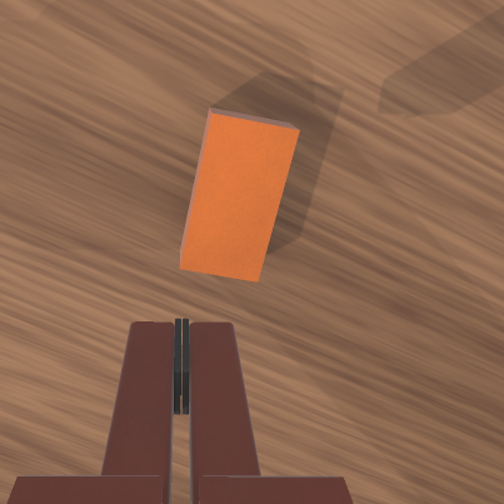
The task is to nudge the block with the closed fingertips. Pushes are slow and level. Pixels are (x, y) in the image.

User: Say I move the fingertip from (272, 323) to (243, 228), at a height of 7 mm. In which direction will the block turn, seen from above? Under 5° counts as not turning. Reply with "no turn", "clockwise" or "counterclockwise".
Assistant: no turn
